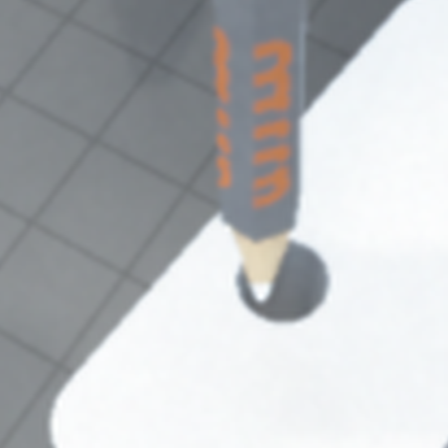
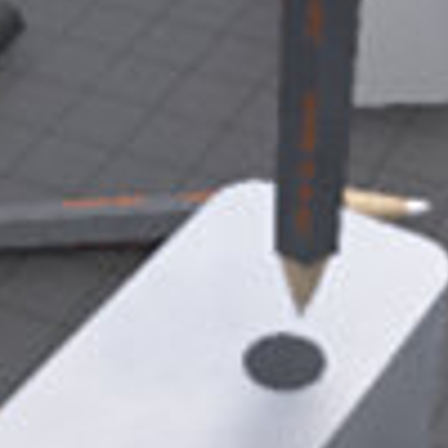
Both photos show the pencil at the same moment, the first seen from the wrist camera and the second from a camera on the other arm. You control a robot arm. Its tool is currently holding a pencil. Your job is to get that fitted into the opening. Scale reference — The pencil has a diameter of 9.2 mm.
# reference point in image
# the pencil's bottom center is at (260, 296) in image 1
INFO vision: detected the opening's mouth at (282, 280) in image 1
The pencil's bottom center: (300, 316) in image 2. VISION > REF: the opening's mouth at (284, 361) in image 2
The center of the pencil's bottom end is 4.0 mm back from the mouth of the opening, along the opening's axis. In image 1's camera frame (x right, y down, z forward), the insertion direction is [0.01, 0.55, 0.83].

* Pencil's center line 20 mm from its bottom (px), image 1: (260, 180)
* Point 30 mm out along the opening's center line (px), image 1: (283, 145)
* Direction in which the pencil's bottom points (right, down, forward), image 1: [0.00, 0.69, 0.72]
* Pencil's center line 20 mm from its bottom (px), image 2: (307, 213)
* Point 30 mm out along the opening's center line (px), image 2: (289, 173)
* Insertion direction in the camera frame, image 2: [0.05, 0.76, 0.65]
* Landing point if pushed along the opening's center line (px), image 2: (299, 338)
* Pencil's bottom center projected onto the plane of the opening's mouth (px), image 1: (261, 312)
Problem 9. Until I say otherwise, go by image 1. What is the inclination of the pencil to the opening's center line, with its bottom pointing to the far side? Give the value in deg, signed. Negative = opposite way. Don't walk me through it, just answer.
-10.4
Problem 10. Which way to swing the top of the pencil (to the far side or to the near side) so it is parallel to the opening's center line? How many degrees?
Near side, 10.4°
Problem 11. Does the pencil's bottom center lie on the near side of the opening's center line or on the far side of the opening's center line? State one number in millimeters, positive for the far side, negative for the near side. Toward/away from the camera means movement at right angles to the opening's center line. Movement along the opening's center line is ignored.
-4
